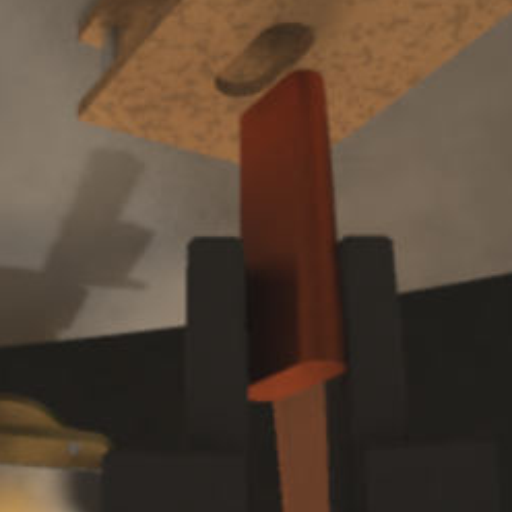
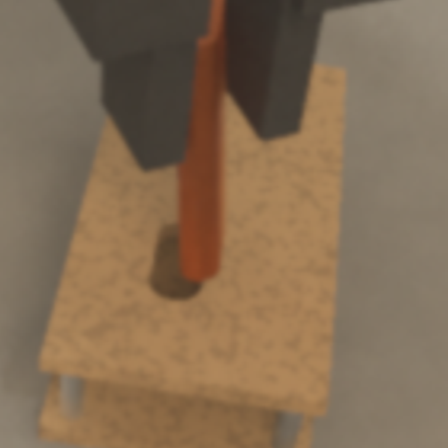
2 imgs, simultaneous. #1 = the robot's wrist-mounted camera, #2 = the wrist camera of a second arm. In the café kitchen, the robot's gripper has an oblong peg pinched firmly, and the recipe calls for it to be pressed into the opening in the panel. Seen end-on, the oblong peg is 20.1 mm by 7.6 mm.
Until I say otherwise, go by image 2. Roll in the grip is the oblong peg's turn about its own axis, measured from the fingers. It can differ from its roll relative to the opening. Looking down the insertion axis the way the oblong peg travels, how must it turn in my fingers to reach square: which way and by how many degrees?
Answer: Counterclockwise, 31 degrees

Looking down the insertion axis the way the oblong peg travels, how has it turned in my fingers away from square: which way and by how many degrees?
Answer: Clockwise, 31 degrees

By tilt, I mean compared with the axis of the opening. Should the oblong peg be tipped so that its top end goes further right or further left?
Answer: right

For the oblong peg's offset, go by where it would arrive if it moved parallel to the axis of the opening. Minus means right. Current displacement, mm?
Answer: -4.1 mm

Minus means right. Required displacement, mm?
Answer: 4.1 mm

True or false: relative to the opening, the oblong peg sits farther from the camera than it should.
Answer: False

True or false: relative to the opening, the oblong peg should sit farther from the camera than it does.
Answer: True
